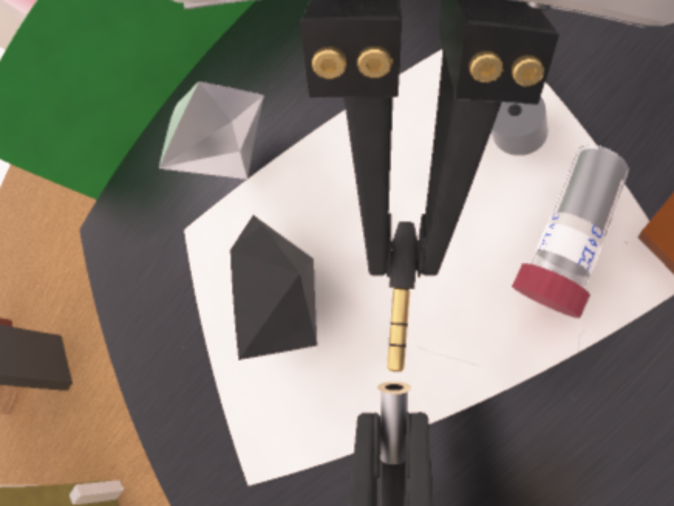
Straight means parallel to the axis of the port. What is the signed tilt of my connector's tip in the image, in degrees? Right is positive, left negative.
-4°
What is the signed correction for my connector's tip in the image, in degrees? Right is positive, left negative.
4°
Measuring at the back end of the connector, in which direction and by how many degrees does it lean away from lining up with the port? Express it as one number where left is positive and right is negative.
-4°
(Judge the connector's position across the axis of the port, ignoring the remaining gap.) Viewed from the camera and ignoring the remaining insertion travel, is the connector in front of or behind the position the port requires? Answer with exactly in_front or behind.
in_front
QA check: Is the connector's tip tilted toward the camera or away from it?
The tip is tilted 14° toward the camera.
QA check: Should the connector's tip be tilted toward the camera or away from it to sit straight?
The tip should be tilted 14° away from the camera.
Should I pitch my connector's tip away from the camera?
Yes.
